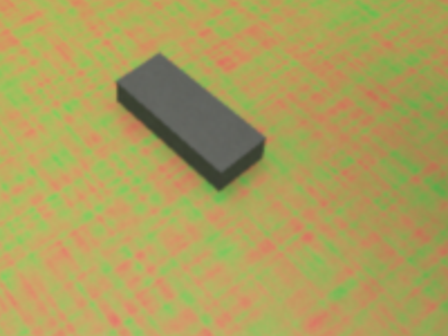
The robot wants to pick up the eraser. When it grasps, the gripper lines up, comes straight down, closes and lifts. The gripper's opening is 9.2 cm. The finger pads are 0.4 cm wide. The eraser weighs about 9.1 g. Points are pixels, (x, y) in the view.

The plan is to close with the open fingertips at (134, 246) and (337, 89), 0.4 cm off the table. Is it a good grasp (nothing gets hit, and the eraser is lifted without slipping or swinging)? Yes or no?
Yes
